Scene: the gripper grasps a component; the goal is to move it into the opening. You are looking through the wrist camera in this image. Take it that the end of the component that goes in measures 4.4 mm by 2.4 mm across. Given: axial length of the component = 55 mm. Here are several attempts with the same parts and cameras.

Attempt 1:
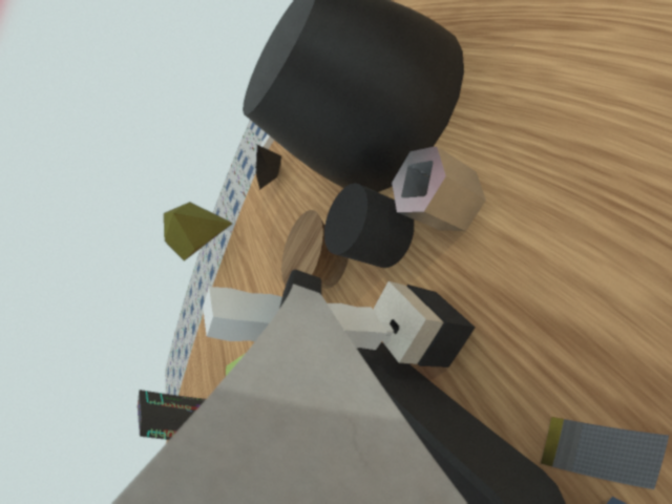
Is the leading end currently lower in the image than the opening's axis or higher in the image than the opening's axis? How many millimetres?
lower, 1.1 mm
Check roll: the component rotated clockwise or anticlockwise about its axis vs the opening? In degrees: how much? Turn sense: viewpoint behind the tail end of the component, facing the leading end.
clockwise, 8°
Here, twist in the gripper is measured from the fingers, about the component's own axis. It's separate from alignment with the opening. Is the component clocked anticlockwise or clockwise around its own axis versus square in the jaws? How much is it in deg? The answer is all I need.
clockwise, 8°

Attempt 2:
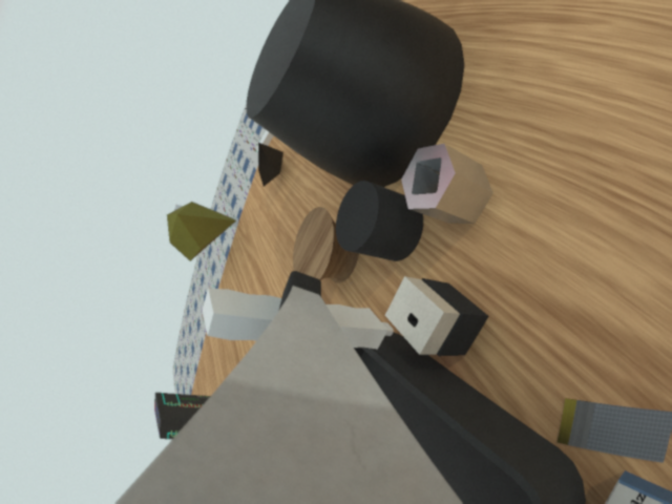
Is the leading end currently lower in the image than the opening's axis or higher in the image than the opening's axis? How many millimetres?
lower, 3.5 mm
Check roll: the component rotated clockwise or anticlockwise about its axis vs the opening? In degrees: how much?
0°
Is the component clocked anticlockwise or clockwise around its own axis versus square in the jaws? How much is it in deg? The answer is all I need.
0°

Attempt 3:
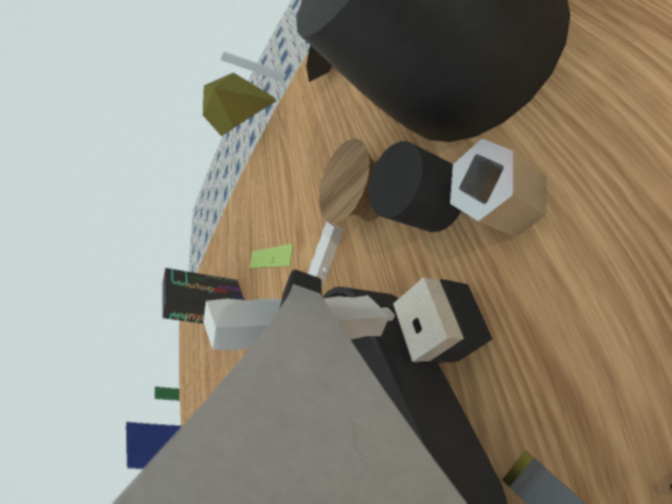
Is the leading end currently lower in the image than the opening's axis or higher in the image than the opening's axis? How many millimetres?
higher, 2.9 mm
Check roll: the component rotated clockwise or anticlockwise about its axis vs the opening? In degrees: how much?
anticlockwise, 25°
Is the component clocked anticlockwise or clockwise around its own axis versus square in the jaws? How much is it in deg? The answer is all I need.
0°

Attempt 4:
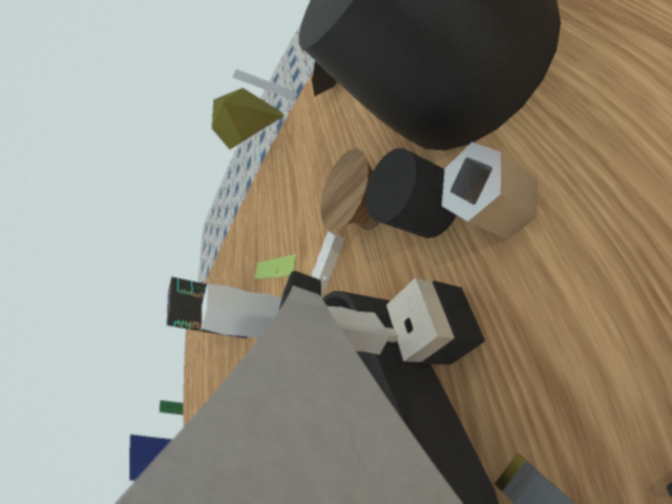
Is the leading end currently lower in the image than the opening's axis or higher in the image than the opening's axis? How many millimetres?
lower, 3.5 mm
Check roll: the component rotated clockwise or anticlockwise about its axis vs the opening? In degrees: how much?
anticlockwise, 23°
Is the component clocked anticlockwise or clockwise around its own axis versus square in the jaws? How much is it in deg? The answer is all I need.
0°

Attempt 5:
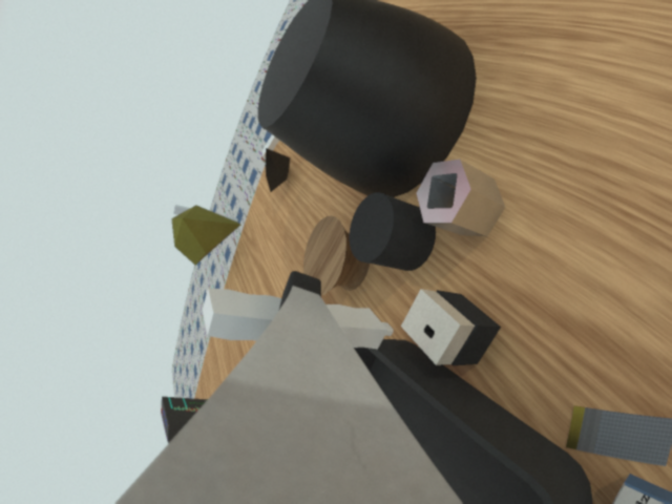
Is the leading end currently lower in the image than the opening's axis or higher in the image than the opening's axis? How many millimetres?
0.0 mm
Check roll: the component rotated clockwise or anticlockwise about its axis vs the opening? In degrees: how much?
0°
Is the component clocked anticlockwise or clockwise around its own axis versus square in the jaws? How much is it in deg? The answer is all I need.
0°

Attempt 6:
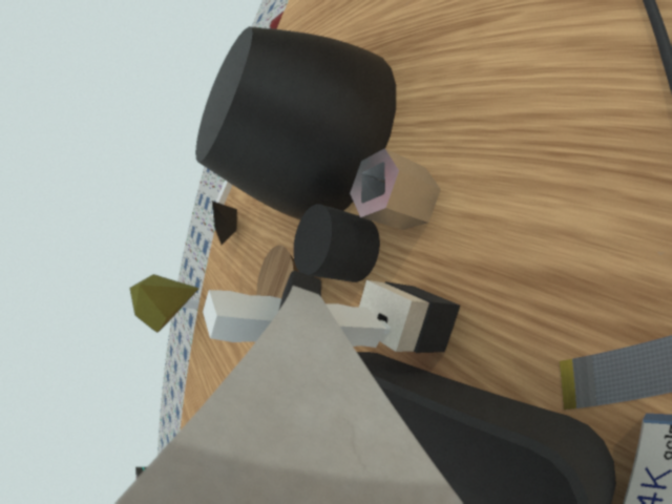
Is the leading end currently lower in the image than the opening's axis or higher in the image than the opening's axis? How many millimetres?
lower, 2.4 mm
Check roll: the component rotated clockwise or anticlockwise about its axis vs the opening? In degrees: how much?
clockwise, 15°
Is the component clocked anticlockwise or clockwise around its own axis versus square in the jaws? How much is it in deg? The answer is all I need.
0°

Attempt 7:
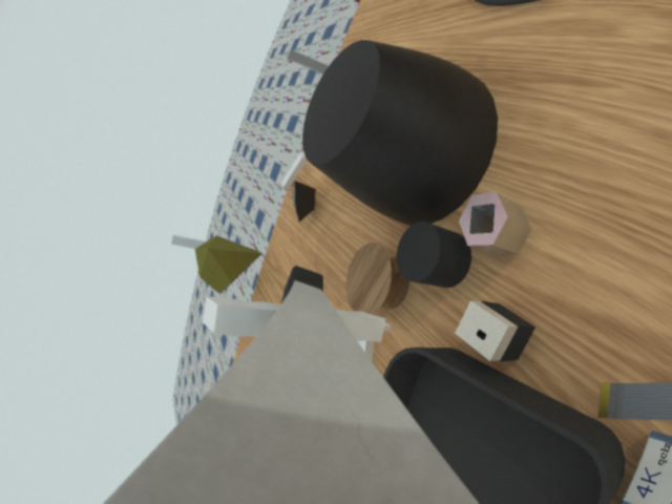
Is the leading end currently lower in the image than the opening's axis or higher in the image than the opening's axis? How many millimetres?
higher, 1.1 mm

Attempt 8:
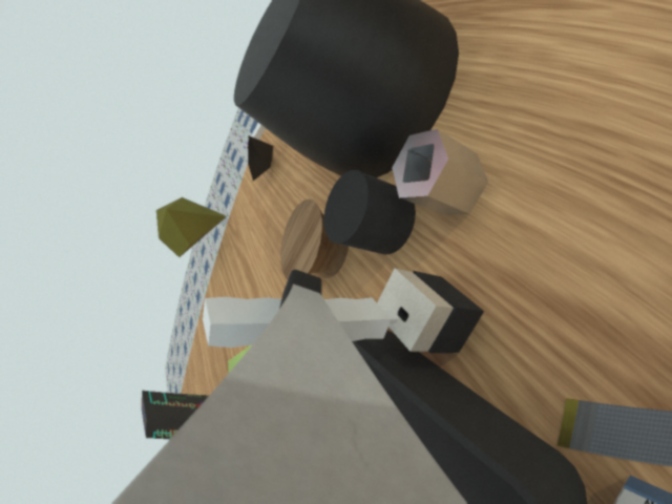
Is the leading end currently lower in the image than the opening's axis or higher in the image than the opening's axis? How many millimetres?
lower, 1.0 mm
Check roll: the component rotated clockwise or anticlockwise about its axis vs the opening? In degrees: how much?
0°
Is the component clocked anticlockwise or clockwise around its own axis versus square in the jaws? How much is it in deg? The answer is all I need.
0°
